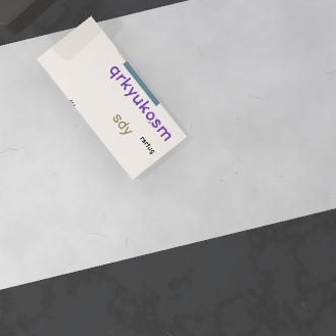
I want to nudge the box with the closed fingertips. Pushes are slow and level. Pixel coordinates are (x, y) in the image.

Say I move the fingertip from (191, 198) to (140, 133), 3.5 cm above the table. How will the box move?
It slides along with almost no turn.
